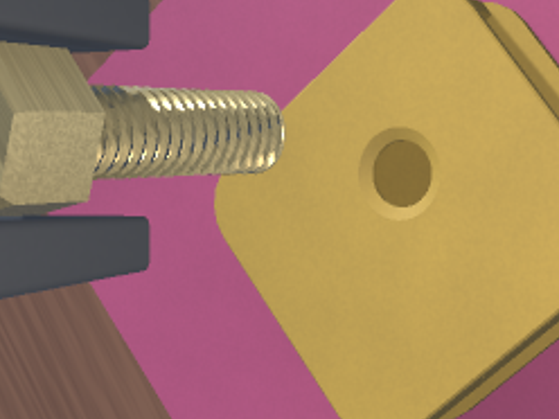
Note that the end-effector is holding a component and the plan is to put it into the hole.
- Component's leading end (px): [257, 132]
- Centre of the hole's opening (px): [398, 173]
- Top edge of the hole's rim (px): [400, 139]
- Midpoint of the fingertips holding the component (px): [86, 133]
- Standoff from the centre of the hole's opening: 46 mm
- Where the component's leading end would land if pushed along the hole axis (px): [440, 145]

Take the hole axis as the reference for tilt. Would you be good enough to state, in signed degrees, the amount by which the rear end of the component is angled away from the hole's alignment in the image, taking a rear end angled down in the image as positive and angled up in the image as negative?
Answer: +2.6°

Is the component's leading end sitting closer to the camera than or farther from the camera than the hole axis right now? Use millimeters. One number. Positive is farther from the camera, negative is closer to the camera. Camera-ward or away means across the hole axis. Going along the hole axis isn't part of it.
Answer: -7

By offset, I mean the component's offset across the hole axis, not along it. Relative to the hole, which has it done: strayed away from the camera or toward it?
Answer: toward

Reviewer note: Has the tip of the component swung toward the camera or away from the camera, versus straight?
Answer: The tip has swung 10.1° toward the camera.

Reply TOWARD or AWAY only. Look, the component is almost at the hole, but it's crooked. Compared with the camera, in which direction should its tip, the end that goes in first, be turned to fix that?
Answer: AWAY
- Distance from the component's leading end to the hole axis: 9 mm
